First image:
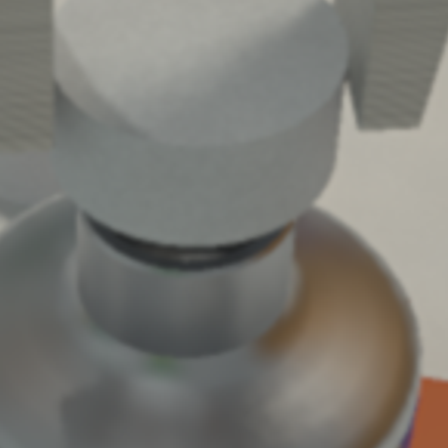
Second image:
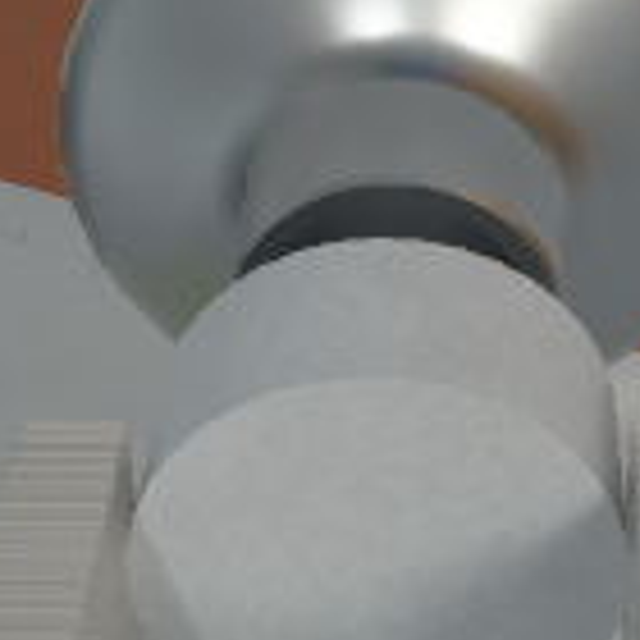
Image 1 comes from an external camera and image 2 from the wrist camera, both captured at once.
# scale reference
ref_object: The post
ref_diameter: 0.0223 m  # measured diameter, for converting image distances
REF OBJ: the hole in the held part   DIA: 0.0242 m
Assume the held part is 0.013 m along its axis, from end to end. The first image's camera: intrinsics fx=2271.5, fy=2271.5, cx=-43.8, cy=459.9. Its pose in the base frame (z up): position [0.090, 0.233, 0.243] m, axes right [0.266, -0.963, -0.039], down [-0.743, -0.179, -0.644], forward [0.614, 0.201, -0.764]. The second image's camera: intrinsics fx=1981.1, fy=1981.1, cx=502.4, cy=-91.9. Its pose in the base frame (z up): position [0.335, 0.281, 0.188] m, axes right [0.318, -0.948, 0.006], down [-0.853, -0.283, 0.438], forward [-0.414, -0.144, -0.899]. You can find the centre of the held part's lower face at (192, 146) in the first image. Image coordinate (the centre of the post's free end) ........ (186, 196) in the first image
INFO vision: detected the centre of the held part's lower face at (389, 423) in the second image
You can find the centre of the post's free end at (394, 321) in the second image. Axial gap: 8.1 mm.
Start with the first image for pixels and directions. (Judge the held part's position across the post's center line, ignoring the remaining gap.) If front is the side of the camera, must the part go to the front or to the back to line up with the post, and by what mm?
To the back, 1 mm.
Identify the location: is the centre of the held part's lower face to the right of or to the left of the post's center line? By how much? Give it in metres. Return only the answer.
0.000 m
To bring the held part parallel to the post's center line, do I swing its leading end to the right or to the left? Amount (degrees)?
0 degrees
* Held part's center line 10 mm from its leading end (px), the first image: (196, 67)
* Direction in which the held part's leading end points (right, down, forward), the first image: [0.04, 0.64, 0.77]
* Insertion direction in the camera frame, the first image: [0.04, 0.64, 0.76]
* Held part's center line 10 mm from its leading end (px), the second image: (380, 540)
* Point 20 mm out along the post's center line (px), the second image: (378, 545)
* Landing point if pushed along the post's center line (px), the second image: (394, 340)
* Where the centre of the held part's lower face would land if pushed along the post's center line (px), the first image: (188, 206)
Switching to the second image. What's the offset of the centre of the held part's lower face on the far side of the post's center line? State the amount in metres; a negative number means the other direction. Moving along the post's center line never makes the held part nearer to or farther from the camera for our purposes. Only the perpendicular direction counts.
0.002
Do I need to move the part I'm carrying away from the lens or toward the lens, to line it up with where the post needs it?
I need to move it toward the lens.
